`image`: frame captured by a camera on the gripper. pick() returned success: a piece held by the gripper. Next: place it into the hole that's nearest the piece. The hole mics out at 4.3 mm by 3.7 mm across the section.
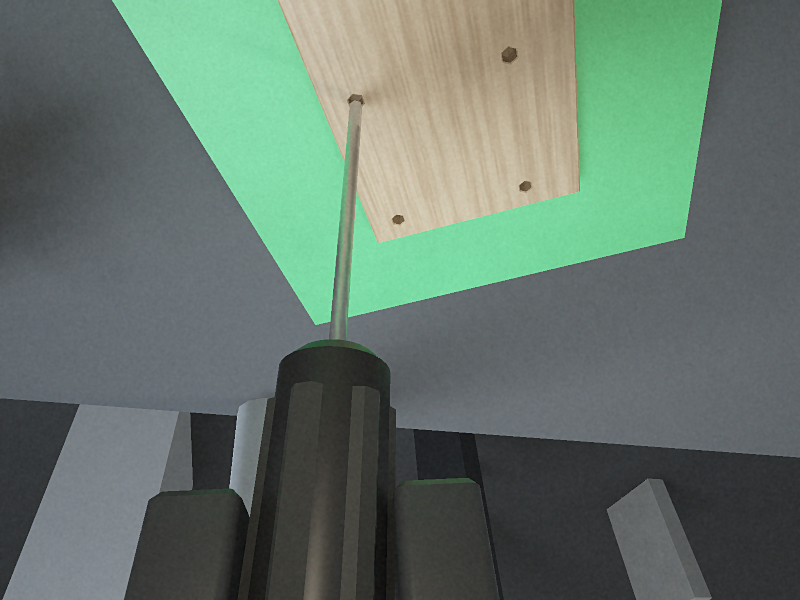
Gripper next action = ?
Tilt the piece's back end 4° to the right and 10° toward the viewer, pivoting on its tip. Turn it 4° anticlockwise, as seen from its back end. Then slide it straight in.
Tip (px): (356, 105)
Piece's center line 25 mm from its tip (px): (350, 170)
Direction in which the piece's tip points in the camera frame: [0.01, -0.84, 0.55]
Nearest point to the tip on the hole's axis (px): (355, 104)
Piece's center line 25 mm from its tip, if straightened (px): (357, 155)
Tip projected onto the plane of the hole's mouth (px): (356, 102)
